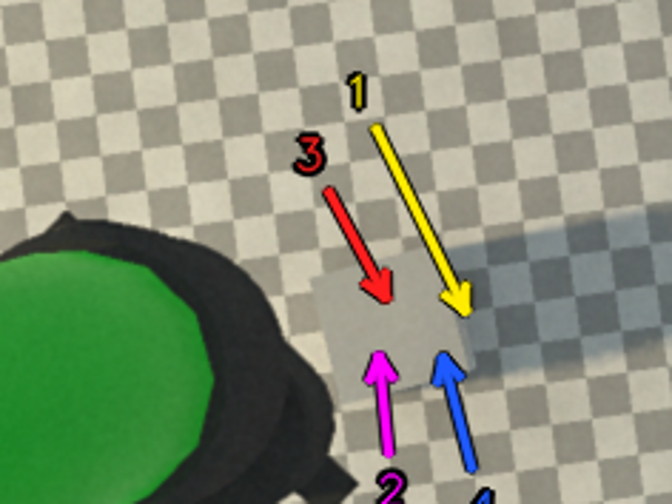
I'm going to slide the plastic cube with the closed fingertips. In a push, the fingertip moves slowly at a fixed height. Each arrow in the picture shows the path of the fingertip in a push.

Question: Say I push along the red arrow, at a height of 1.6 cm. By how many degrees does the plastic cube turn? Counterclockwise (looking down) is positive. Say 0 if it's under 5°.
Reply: 0
